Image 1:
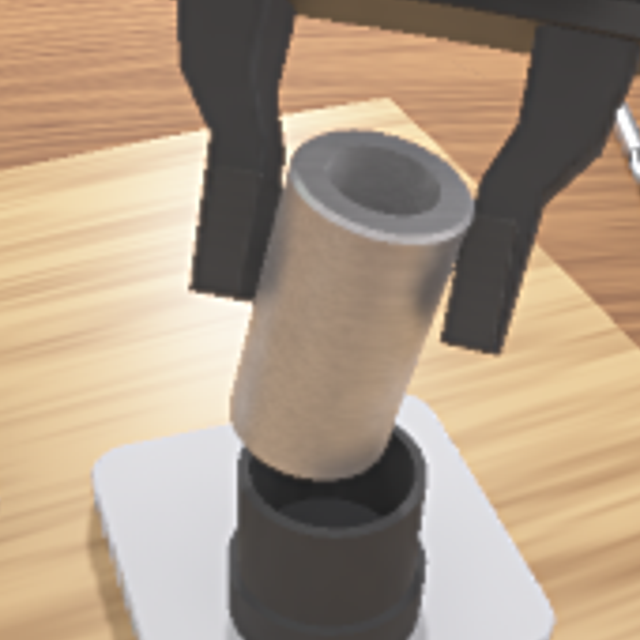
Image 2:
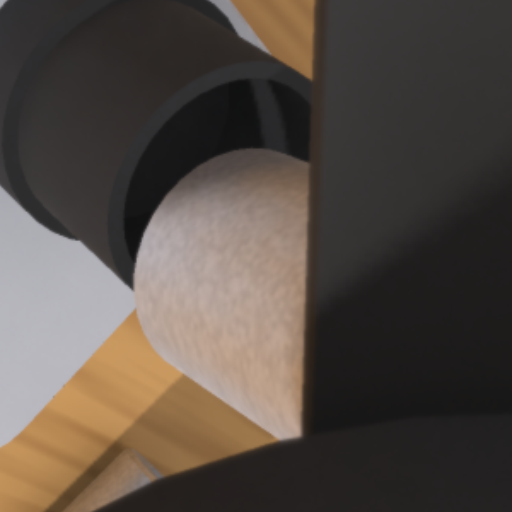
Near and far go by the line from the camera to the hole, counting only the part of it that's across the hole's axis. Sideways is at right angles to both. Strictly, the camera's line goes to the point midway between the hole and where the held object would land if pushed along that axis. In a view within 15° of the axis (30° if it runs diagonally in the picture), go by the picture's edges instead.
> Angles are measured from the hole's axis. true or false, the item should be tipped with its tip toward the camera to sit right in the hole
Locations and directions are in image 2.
true
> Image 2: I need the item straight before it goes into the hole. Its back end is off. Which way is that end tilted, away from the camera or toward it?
Toward the camera.
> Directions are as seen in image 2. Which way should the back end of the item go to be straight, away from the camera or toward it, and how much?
Away from the camera, 8 degrees.
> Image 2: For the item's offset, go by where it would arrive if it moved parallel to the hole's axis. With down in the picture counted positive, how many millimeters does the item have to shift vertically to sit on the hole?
-6 mm
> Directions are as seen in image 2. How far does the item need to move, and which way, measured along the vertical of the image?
6 mm toward the top
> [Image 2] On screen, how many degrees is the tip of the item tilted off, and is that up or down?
8°, down
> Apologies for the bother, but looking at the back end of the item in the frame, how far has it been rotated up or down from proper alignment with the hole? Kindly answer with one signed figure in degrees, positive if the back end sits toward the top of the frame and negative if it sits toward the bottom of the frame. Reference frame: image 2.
+8°
